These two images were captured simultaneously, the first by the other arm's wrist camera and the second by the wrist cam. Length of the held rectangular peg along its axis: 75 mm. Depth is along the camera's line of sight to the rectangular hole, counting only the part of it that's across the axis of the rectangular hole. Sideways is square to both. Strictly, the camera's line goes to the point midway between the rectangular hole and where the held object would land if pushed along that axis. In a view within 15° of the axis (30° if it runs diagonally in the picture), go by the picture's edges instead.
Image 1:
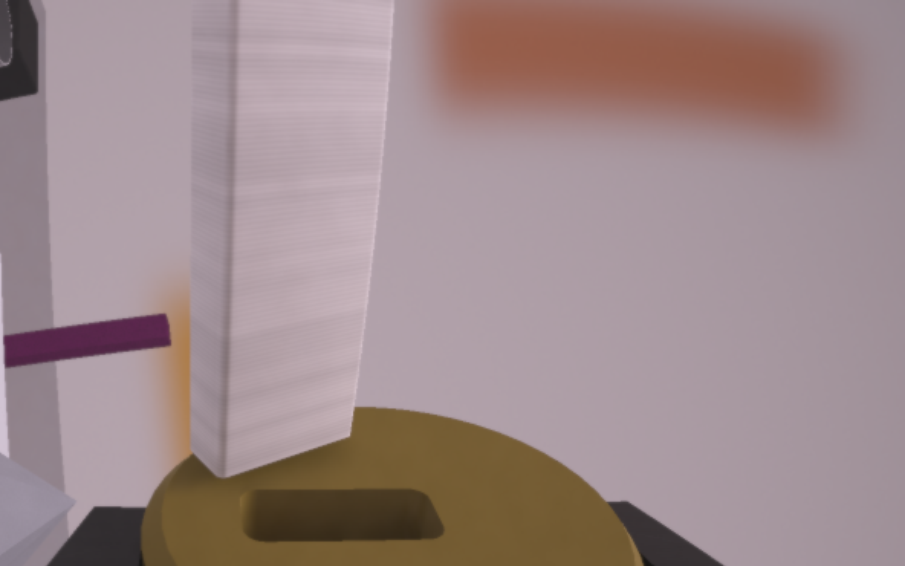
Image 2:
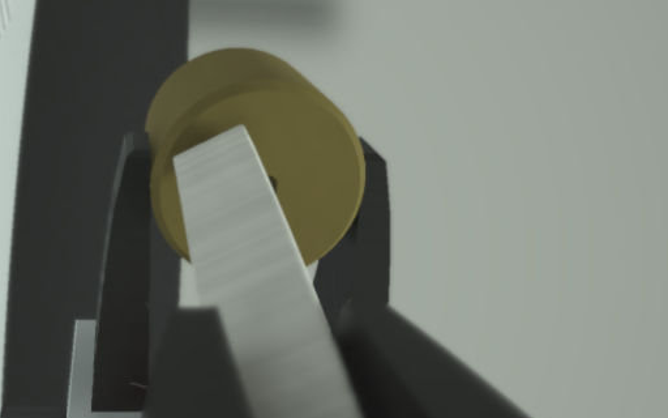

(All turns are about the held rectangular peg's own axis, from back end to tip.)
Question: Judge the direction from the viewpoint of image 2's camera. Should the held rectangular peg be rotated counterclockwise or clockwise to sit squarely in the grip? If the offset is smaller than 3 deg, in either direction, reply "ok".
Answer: clockwise
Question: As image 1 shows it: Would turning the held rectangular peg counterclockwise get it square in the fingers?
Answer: no
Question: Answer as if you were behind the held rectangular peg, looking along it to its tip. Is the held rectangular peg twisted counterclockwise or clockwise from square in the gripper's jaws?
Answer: counterclockwise
